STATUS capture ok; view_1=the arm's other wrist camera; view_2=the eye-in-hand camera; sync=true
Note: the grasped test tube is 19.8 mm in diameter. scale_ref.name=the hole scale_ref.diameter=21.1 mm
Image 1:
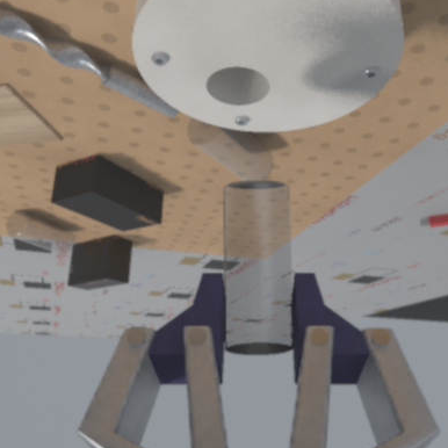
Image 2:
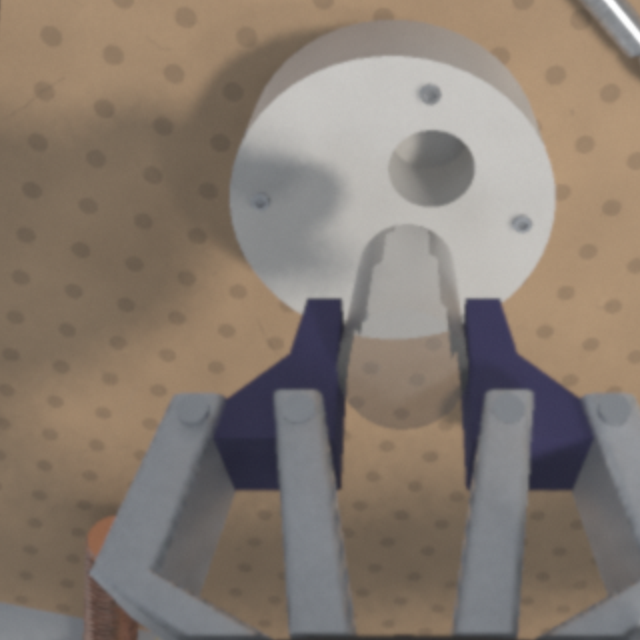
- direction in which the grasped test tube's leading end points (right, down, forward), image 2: [0.02, -0.26, 0.97]
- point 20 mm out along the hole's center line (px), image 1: (237, 140)
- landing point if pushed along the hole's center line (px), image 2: (406, 183)
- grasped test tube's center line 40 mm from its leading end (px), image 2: (403, 348)
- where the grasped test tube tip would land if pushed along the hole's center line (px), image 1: (256, 80)
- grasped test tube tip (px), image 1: (256, 185)
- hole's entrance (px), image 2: (431, 169)

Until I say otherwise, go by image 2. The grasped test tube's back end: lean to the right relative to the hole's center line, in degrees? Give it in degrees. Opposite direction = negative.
0
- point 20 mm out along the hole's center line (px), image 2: (434, 211)
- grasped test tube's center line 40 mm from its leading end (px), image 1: (258, 320)

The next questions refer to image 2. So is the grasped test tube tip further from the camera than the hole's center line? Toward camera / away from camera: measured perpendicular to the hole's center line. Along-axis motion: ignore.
yes

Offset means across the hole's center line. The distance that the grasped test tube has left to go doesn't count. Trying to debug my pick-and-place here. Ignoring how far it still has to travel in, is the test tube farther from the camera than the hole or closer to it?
Farther

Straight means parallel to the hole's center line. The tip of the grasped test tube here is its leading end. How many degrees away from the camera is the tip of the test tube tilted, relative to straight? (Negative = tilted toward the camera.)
16°

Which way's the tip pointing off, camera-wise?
Away from the camera.
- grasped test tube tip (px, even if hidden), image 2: (406, 269)
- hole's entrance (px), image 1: (238, 87)
